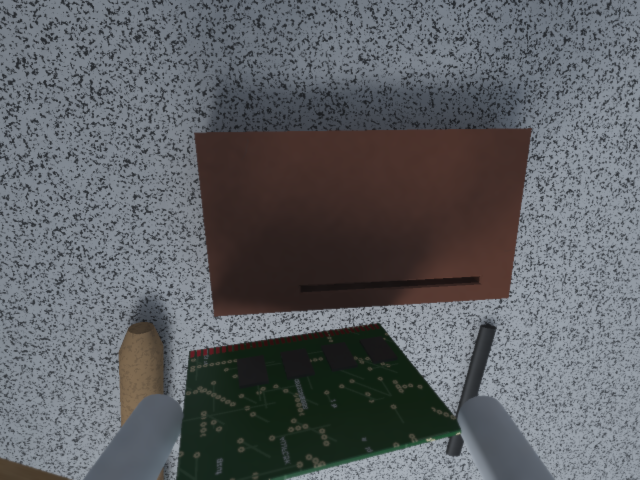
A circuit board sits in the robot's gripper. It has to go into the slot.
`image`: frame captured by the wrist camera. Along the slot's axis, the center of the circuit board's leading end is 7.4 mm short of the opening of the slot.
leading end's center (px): (291, 337)
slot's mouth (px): (392, 284)
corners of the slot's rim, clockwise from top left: (301, 286), (479, 276), (478, 282), (301, 293)
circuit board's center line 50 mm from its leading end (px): (333, 457)
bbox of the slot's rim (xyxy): [301, 276, 479, 293]
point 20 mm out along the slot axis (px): (410, 308)
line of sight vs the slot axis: 28.3°
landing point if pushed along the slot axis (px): (290, 327)
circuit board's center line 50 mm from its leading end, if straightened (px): (294, 454)
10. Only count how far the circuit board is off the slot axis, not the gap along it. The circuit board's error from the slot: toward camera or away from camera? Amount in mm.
Away from camera, 2.9 mm.
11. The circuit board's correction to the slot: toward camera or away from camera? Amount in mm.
Toward camera, 2.9 mm.
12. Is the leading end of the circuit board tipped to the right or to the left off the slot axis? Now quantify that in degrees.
left, 8.9°
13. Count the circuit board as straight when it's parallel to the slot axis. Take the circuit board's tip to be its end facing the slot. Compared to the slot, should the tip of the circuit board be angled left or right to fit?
Right.
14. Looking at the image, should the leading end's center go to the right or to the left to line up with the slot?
right
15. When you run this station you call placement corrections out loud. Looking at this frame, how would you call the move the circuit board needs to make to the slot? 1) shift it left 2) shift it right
2
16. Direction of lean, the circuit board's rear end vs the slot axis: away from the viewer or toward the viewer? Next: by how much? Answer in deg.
away, 6.5°
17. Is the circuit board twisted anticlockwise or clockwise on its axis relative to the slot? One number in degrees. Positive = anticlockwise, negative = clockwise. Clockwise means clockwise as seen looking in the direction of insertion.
-1.4
